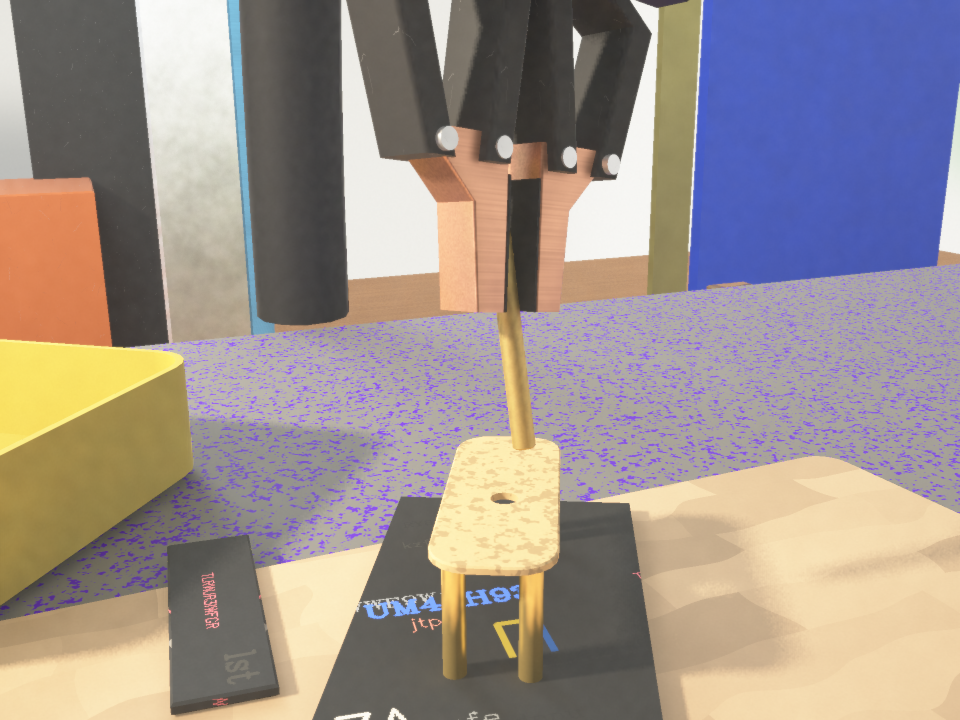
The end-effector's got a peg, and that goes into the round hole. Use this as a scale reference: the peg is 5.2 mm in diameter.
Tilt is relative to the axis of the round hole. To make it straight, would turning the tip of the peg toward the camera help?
No

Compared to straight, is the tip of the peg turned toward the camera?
Yes

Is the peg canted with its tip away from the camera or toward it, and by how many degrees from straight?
Tip toward the camera, 7.3°

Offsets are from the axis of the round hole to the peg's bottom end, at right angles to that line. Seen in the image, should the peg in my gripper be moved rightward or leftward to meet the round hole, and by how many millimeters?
Leftward, 4.5 mm

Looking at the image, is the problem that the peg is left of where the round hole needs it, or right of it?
It's right of it.

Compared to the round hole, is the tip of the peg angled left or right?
Right.

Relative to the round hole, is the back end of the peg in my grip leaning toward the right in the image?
No

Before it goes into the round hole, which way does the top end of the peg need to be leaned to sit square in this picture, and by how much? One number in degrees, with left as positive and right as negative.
-6.9°
